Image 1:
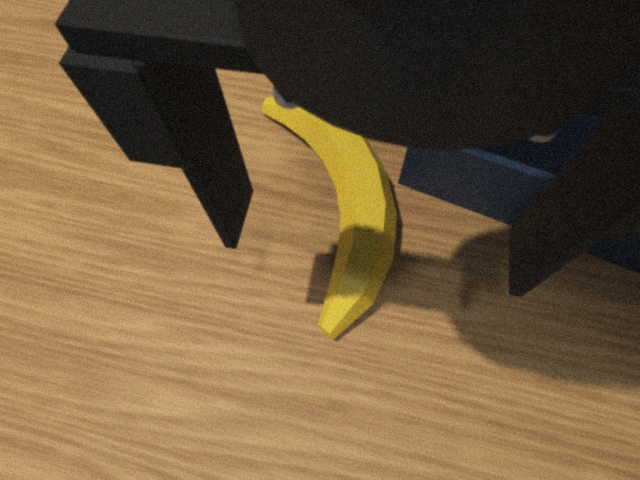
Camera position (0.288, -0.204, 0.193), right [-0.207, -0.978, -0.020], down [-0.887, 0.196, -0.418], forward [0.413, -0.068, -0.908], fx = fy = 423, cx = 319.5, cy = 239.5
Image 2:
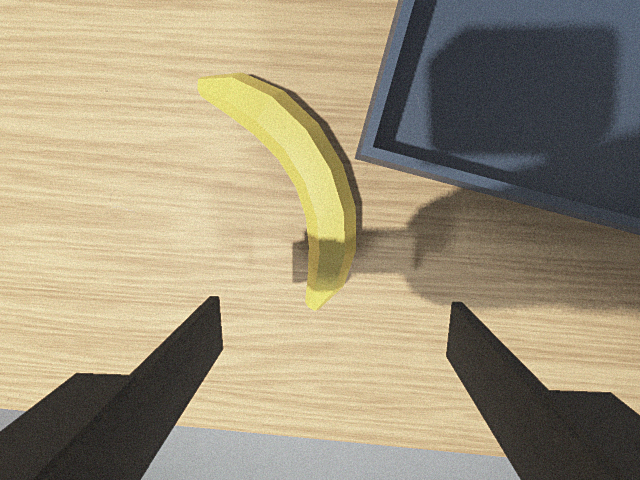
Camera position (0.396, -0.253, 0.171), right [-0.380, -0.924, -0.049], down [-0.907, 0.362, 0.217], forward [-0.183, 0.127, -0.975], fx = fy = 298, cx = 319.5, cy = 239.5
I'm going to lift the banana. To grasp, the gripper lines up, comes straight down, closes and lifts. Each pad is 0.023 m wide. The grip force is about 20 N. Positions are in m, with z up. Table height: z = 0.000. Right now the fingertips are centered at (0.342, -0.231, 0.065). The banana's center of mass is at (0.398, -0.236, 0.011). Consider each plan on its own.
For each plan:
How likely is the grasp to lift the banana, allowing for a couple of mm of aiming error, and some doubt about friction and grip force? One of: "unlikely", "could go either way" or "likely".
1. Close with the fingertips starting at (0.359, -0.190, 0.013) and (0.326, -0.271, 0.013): could go either way
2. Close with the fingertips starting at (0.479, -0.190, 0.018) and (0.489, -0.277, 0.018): unlikely
